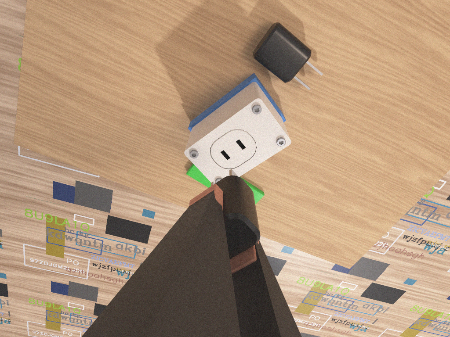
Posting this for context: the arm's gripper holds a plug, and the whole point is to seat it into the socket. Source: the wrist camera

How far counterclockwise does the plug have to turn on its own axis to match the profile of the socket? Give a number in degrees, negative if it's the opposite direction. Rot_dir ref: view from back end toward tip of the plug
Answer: 0.1

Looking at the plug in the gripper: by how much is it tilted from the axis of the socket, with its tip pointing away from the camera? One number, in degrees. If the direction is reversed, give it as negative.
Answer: 1.3

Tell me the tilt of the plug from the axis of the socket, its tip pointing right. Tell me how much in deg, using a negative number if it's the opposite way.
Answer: -1.8

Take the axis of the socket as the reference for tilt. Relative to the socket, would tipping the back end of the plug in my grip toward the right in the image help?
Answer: No
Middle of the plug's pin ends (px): (224, 179)
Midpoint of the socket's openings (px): (233, 149)
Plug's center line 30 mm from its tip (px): (224, 213)
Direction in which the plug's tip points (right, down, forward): [0.00, -0.48, 0.88]
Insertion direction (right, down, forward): [0.03, -0.50, 0.86]
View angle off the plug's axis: 31.1°
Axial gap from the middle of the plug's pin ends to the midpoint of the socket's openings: 36.6 mm
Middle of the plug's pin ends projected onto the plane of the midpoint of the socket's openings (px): (226, 149)
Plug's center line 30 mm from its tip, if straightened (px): (222, 214)
